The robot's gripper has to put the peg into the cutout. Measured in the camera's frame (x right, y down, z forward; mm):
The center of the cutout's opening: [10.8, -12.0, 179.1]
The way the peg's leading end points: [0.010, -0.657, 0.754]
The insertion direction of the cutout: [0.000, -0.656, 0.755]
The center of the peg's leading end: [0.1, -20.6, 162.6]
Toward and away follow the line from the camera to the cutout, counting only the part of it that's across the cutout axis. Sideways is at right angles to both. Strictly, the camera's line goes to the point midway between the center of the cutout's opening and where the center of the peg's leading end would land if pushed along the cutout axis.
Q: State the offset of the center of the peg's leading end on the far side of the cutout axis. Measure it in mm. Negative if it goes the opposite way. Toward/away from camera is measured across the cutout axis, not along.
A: -18

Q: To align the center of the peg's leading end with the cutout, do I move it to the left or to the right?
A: Right

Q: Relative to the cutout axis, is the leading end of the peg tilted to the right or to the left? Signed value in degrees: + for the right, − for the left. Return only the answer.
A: 1
